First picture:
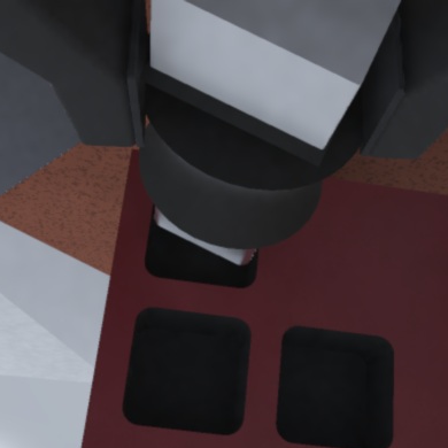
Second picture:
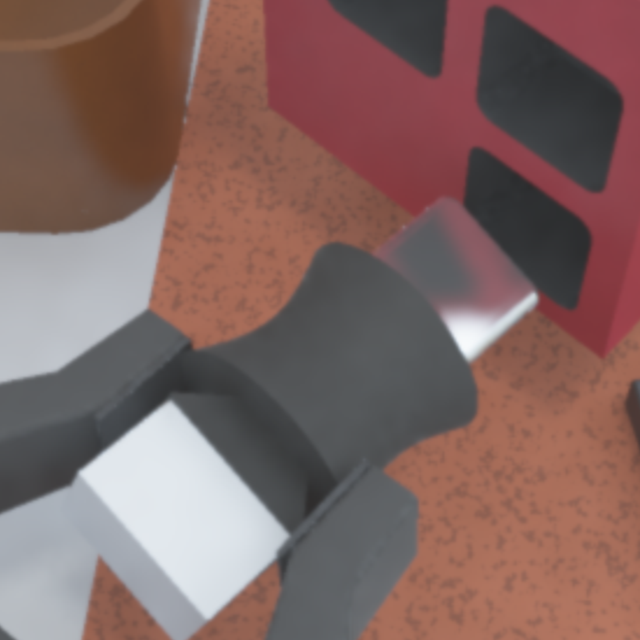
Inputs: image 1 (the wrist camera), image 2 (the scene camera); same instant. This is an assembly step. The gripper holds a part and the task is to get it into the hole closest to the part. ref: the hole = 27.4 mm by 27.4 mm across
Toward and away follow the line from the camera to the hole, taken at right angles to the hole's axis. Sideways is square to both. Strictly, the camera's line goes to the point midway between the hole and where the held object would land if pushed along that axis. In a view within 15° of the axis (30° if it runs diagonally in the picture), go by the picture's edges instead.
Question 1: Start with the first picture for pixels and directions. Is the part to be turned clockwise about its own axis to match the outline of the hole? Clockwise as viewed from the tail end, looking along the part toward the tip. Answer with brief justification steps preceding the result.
Across its tip, its midline runs from (176, 181) to (264, 224)
Matched to the hole, that would run from (171, 196) to (268, 210)
So it's rolled about 19° clockwise
Answer: No
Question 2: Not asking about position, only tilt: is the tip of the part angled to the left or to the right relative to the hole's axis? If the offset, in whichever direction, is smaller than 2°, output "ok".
ok
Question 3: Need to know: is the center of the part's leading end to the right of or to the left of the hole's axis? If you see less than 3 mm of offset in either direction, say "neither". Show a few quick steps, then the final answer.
Tip at (220, 203), hole at (205, 230)
Gap along the axis ≈ 10.8 mm
Pushed straight in, it lands at (215, 221)
Its miss has a component of 8.2 px to the right
Scale that way ≈ 4.05 px/mm
Offset = 8.2 / 4.05 = 2.0 mm
Answer: neither
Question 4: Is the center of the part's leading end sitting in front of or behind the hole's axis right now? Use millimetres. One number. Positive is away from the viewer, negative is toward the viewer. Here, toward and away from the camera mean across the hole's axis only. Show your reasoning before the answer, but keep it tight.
The first picture: tip at (220, 203), hole at (205, 230)
The second picture: tip at (472, 268), hole at (523, 230)
Let g be the gap along the axis, d the offset away from the first picture's camera, and s the offset to the right in the first picture
s ≈ 2.0 mm
In the first picture it looks 7.0 mm out along the axis: 0.4 g + 0.92 d - 0.01 s = 7.0
In the second picture it looks 11.0 mm out along the axis: 0.87 g + 0.48 d + 0.13 s = 11.0
Solving: g = 10.7 mm, d = 3.0 mm
Answer: 3.0
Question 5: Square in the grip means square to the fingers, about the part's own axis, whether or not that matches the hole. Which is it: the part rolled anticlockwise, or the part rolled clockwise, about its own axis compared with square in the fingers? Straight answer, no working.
Clockwise
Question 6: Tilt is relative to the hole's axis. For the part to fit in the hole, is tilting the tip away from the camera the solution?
No
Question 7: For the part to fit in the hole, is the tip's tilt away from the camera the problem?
Yes
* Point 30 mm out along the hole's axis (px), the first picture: (218, 173)
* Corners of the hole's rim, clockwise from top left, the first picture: (157, 173), (264, 189), (255, 290), (142, 275)
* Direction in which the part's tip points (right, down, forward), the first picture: [-0.12, 0.27, 0.96]
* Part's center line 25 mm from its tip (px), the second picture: (371, 355)
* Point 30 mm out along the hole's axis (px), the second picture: (407, 338)
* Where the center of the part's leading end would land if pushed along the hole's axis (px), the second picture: (512, 231)
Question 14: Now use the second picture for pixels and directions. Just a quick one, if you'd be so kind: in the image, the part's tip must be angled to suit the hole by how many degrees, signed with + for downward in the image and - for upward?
-2°
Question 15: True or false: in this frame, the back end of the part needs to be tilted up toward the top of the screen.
False
